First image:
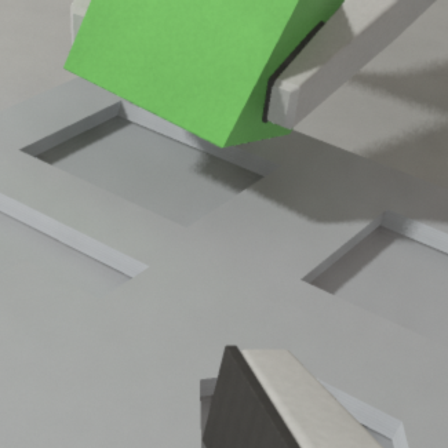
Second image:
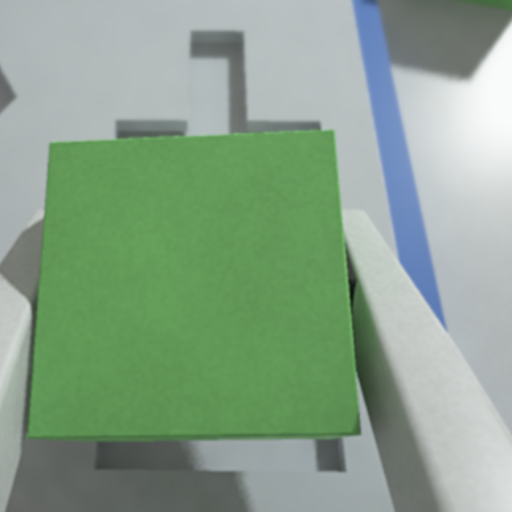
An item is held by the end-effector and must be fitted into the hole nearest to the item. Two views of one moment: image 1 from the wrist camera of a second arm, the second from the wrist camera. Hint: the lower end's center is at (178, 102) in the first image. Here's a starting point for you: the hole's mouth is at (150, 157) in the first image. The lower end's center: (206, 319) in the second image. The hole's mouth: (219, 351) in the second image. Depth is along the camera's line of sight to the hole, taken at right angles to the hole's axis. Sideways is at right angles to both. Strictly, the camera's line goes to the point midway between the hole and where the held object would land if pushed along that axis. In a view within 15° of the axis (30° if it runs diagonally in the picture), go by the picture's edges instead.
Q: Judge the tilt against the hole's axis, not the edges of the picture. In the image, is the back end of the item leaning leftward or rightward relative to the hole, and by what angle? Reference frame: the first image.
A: Rightward, 9°
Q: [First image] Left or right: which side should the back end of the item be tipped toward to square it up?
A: Left
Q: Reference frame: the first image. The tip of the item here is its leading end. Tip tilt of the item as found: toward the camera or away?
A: As found, the tip is tilted 11° toward the camera.
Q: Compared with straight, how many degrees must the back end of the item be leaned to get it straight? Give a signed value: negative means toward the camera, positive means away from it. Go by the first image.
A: -11°
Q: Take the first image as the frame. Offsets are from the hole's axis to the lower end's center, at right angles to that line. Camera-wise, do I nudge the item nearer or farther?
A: farther
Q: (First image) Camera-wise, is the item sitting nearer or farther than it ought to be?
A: nearer
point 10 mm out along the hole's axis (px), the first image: (163, 115)
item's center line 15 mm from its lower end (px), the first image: (212, 32)
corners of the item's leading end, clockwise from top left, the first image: (62, 68), (142, 64), (289, 135), (222, 148)
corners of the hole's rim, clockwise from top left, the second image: (114, 251), (322, 253), (346, 472), (94, 469)
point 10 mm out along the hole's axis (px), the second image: (220, 329)
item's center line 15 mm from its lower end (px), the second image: (199, 299)
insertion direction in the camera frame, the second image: [0.00, 0.54, 0.84]
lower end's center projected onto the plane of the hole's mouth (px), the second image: (205, 351)
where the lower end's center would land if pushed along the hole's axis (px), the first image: (160, 162)
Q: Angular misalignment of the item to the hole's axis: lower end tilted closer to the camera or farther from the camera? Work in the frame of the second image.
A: farther
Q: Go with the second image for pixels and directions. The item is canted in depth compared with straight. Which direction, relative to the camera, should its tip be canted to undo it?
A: Toward the camera
